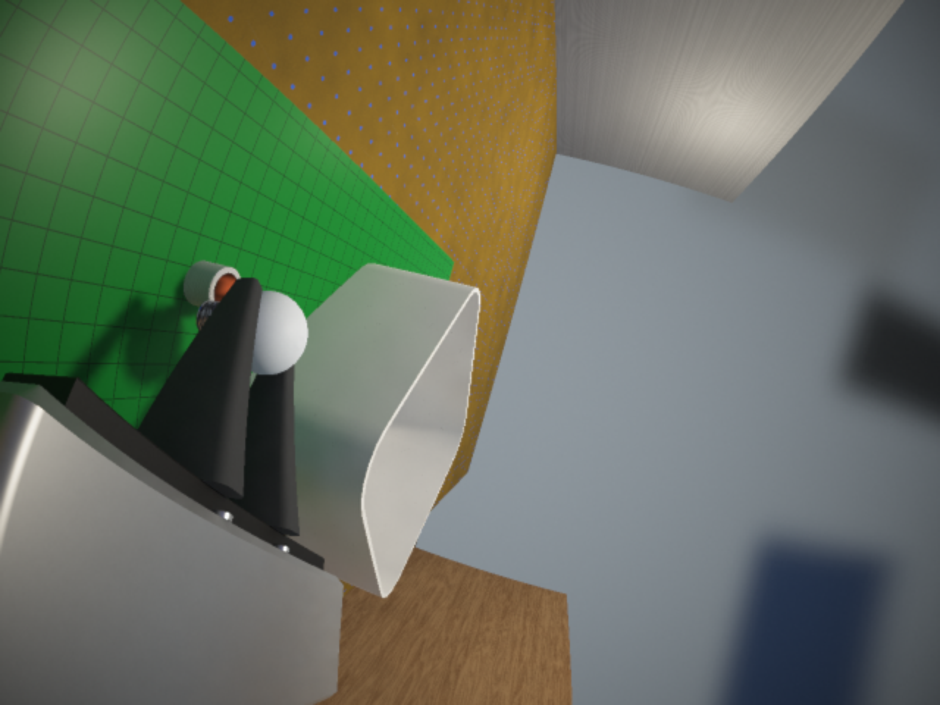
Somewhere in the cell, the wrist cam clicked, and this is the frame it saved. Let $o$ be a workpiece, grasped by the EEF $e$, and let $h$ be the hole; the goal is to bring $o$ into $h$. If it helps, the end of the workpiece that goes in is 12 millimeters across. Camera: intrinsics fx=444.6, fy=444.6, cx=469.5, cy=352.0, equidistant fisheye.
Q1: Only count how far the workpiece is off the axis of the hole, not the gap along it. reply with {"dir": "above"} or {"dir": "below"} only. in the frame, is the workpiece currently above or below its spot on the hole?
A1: {"dir": "below"}
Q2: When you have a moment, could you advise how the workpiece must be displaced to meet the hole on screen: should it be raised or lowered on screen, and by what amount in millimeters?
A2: Raised, 11 mm
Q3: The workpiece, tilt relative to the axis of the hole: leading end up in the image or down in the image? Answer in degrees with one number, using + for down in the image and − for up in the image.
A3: +3
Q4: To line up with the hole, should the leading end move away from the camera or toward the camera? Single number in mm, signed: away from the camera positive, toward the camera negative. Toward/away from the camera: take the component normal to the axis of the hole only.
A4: +6
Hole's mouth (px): (226, 290)
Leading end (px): (206, 316)
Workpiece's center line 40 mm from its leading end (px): (300, 341)
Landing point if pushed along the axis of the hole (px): (205, 316)
